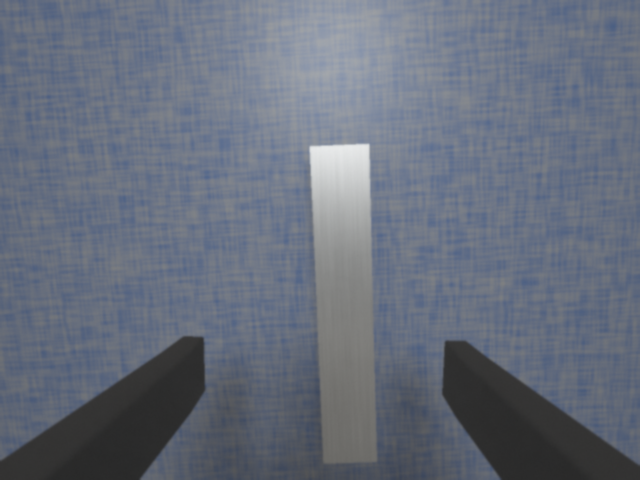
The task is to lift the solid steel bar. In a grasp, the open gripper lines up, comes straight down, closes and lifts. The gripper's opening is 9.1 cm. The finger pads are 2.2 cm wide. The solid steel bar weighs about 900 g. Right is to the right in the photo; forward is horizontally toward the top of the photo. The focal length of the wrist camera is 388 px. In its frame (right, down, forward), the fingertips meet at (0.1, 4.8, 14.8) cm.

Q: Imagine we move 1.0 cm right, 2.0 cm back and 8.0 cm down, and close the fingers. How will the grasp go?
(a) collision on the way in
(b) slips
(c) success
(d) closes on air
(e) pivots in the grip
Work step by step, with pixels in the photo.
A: Open fingertips: (264, 338) and (417, 340)
Their height above the table: 1.1 cm
Way in: clear.
The fingers overlap it by 0.9 cm from their tips.
Width at the pads: 3.1 cm
Once gripped, the pads press on it head-on.
Weight: about 900 g
Center of mass: (344, 306), 2.0 cm horizontally from the middle of where it's gripped
The pads can hold that.
Answer: c

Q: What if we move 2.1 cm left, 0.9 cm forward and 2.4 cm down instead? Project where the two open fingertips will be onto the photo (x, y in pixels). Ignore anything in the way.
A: (174, 322) and (380, 325)

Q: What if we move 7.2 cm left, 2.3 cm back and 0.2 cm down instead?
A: (28, 416) and (256, 421)
